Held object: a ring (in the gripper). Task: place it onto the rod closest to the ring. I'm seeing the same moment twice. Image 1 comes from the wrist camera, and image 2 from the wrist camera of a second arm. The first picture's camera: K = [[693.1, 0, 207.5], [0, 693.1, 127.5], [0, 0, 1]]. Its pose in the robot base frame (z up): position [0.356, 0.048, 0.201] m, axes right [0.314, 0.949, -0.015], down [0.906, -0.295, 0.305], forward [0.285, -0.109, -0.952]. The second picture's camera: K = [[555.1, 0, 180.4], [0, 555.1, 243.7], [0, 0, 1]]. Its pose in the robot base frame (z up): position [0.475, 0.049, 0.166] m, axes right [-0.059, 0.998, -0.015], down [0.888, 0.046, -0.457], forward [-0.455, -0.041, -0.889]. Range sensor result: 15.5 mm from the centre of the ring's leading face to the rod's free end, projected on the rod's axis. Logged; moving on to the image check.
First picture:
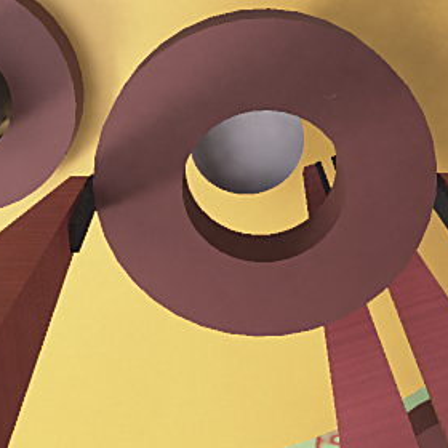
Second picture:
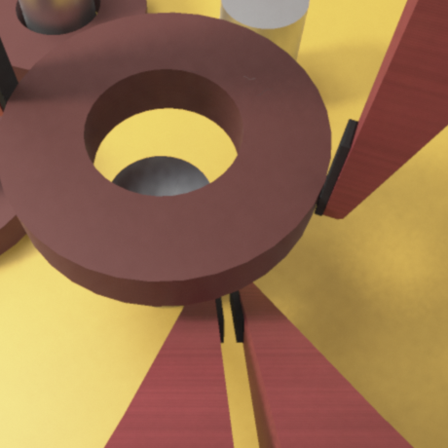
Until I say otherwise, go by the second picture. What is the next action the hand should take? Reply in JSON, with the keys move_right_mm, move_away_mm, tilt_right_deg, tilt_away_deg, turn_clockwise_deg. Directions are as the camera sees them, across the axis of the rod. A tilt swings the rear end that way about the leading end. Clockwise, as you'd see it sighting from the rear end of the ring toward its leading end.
{"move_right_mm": -2.0, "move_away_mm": 1.0, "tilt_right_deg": 0, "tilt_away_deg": 0, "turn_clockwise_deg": 0}
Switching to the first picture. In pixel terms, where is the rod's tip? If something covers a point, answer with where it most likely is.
[246, 141]
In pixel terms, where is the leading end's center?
[260, 166]
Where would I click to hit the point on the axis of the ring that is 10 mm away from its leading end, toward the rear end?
[263, 185]
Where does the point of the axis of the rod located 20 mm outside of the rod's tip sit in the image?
[250, 174]
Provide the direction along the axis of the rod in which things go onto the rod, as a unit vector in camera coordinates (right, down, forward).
[0.01, -0.30, 0.95]
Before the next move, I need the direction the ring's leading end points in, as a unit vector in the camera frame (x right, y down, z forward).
[0.02, -0.31, 0.95]
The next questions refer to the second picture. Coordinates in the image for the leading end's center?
[166, 164]
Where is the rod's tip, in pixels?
[159, 200]
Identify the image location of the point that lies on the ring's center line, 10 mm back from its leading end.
[163, 134]
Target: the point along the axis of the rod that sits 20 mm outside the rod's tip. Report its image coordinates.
[155, 148]
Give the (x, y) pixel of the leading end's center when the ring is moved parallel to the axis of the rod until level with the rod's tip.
[168, 203]
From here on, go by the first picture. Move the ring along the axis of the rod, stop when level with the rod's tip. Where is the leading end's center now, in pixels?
[256, 141]
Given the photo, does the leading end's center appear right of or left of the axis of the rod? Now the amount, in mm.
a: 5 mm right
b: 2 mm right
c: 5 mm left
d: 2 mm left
b
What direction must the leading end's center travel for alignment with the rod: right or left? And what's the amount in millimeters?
2 mm left
